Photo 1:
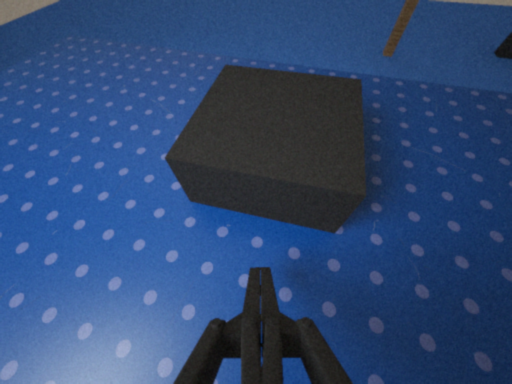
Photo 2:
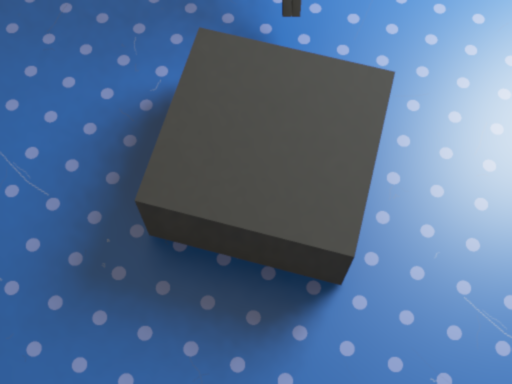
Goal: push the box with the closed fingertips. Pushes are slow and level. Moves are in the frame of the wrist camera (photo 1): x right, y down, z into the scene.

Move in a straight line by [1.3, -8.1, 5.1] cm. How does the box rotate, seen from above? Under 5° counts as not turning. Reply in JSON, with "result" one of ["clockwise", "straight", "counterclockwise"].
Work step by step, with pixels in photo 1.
The push goes from [260, 274] to [272, 171].
In photo 1, it goes mostly up.
The center of mass is at [274, 141].
The push's line passes through the center of mass.
Pushing up, through the center of mass, slides it with almost no turn.
Answer: {"result": "straight"}

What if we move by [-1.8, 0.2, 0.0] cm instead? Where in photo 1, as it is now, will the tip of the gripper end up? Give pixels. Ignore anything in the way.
[236, 277]

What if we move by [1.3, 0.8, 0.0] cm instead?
[278, 286]
